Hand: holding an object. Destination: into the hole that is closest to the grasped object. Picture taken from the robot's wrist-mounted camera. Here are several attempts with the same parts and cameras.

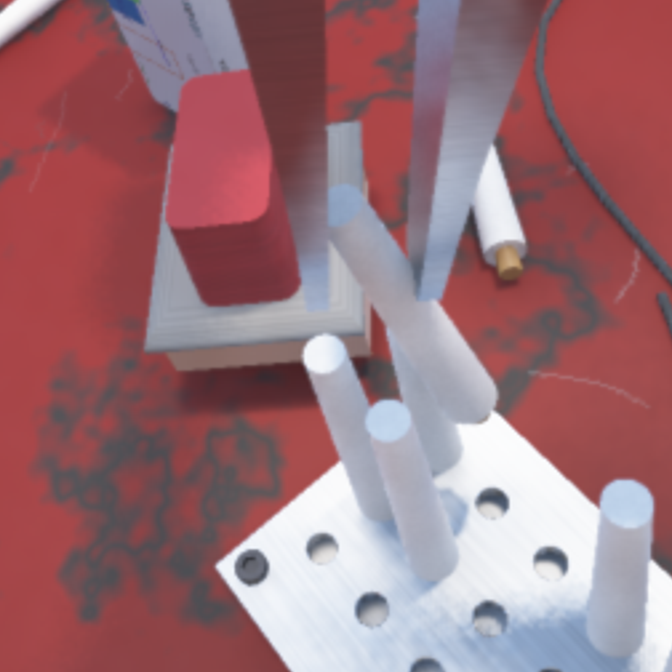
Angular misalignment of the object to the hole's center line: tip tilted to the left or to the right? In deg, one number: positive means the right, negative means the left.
11
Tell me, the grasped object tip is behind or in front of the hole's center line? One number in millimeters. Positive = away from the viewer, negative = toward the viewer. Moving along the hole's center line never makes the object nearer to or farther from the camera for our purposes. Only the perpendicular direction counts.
5

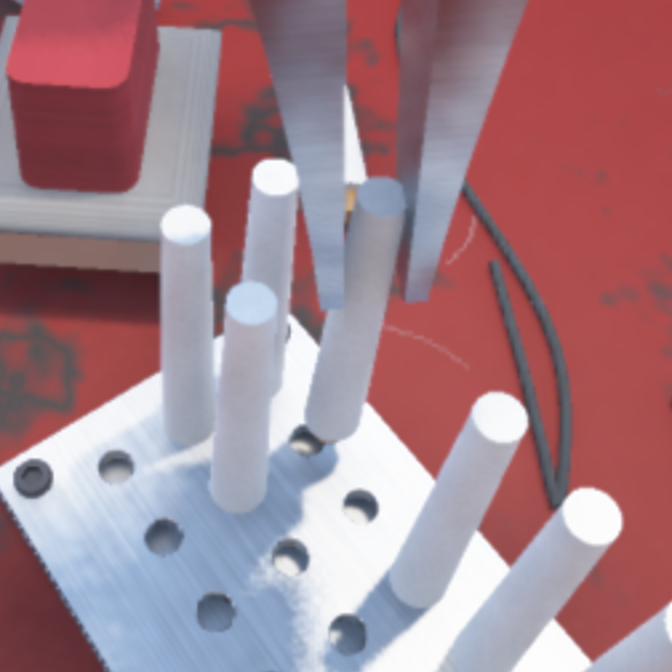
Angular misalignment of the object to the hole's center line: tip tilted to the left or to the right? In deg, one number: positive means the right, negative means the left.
0
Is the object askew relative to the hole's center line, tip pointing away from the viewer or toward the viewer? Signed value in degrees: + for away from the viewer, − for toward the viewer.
-1
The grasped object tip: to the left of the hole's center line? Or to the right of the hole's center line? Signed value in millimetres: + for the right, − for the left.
3
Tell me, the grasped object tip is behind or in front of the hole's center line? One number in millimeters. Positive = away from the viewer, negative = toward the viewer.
-1

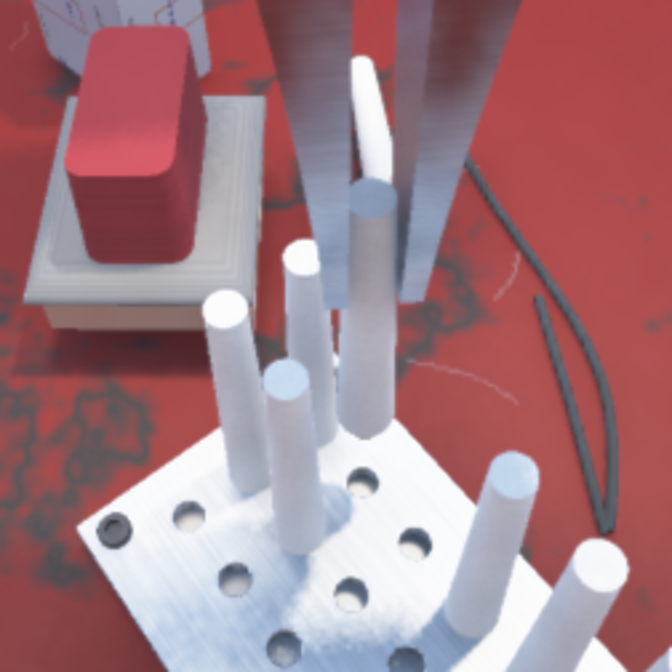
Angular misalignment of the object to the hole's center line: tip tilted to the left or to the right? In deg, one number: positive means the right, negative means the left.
0
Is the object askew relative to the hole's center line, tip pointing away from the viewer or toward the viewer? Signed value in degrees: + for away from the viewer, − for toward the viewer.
0
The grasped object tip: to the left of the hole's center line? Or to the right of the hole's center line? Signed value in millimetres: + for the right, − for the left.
0
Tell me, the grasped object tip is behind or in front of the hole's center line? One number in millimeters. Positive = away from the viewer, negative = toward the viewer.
0

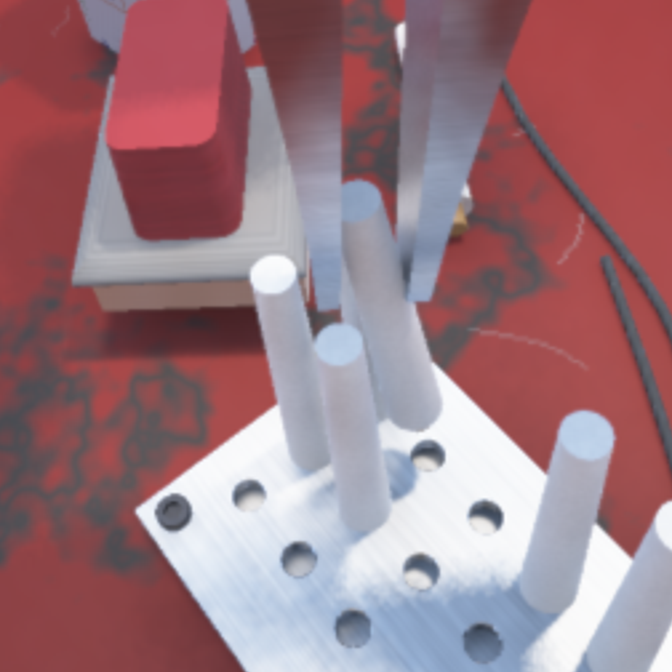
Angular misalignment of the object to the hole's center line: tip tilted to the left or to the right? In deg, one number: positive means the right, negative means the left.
6
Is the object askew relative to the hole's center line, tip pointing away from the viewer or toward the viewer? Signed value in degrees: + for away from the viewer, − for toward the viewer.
1
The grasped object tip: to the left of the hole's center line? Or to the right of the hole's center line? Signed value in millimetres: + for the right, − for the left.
-2
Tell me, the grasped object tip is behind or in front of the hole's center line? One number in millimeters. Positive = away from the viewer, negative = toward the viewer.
0

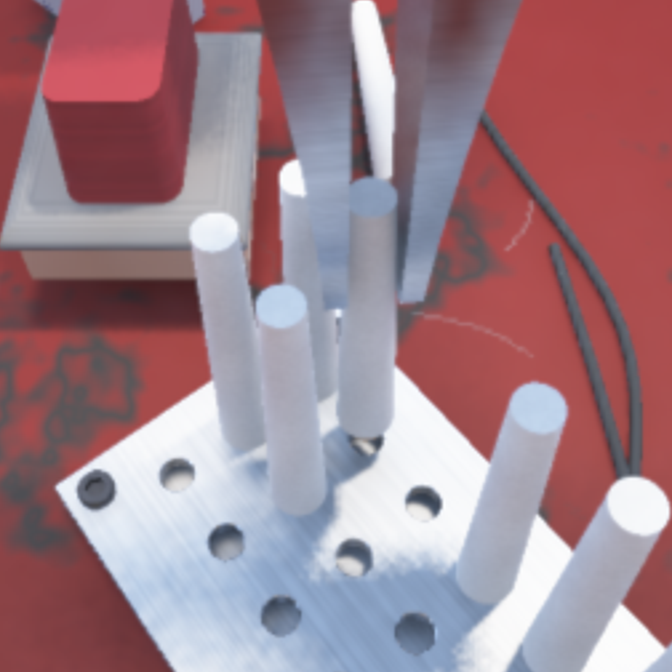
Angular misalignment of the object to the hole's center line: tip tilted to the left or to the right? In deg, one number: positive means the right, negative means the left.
0
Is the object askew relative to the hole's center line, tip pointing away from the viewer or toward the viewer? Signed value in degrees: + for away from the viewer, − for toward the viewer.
0
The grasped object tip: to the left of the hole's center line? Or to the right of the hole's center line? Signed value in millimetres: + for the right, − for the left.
0
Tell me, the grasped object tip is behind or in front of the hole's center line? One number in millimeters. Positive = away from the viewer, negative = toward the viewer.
0

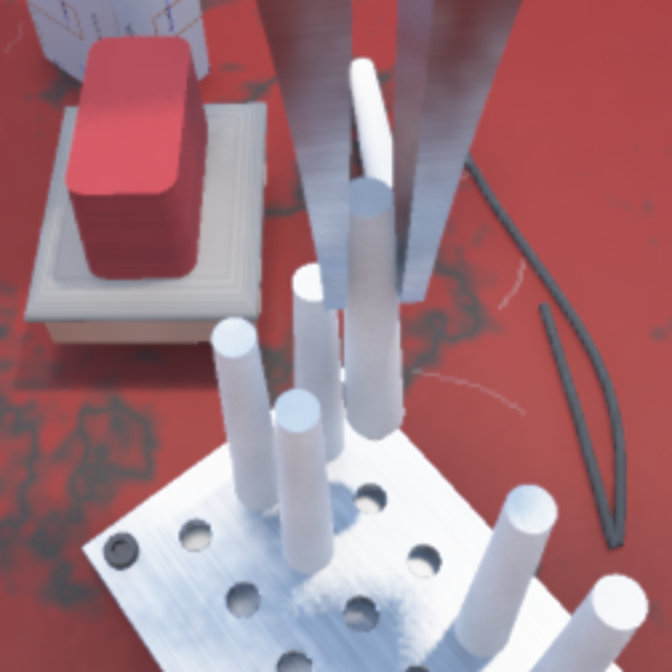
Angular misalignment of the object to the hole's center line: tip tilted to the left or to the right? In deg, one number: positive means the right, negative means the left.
2
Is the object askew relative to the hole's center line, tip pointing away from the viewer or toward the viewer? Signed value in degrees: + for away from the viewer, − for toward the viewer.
-2
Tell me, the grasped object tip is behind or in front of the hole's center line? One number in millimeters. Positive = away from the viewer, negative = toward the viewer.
3

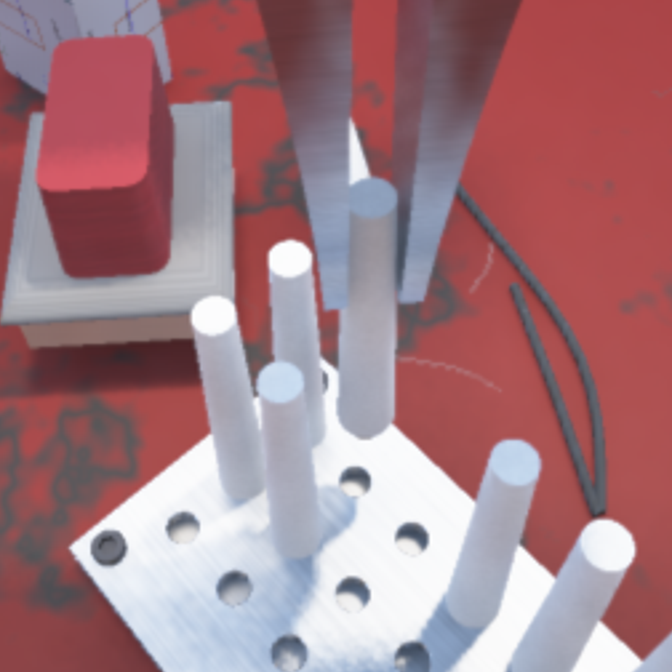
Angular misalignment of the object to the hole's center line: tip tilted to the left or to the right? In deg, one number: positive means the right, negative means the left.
0
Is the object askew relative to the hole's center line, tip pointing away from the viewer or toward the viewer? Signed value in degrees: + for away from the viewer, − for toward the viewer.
0
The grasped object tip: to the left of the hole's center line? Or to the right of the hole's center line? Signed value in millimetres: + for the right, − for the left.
2
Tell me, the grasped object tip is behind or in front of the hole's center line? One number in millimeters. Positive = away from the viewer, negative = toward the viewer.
0

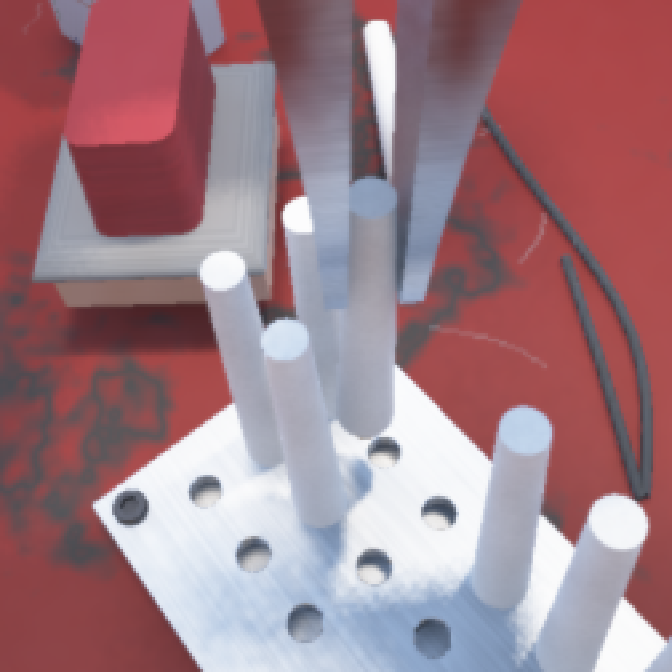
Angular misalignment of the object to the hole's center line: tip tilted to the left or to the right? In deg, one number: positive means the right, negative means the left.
-4
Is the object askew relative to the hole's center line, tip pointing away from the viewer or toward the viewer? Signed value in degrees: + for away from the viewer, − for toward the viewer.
0
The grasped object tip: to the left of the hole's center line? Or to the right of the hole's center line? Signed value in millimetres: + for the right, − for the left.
-3
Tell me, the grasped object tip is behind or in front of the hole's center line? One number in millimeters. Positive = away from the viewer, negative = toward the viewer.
-2
